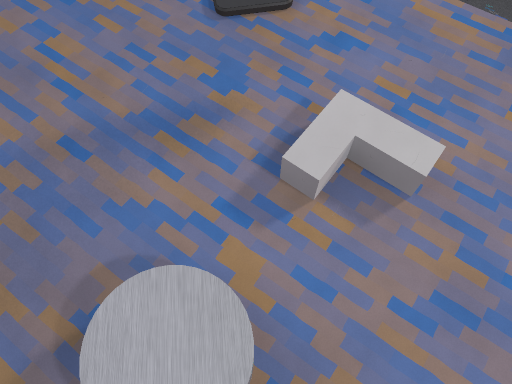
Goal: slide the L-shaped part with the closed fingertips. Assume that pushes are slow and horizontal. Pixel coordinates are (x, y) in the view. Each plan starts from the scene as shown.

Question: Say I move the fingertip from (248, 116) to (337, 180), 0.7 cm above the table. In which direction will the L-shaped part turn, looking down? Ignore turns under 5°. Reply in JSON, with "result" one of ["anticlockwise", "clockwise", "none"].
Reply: {"result": "anticlockwise"}

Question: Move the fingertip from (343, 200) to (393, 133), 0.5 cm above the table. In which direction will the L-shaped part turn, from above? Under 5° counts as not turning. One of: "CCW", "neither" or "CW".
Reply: CCW

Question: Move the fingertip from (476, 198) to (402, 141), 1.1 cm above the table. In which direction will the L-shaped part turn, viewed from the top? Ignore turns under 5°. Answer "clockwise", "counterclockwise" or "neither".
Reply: counterclockwise

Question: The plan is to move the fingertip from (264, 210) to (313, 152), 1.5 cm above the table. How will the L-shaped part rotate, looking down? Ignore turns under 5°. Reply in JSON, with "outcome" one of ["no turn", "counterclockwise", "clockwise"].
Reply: {"outcome": "clockwise"}

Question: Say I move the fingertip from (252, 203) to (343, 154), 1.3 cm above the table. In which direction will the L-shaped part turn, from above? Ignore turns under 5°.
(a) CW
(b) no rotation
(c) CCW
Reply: b

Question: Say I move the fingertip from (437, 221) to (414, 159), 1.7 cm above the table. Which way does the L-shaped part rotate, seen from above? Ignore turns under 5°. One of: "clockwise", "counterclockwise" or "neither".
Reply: counterclockwise

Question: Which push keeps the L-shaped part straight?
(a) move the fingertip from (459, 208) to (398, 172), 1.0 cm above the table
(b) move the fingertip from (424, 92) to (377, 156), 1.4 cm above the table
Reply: (a)
